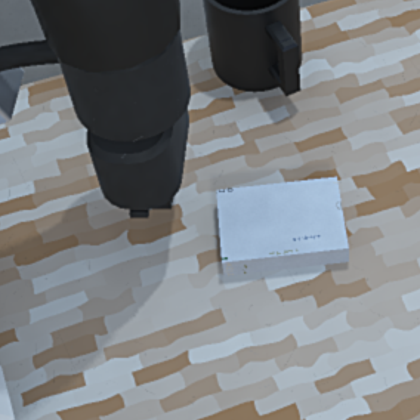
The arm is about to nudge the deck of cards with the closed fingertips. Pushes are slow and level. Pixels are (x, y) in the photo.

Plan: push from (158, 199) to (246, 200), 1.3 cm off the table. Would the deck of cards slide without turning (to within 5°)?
No
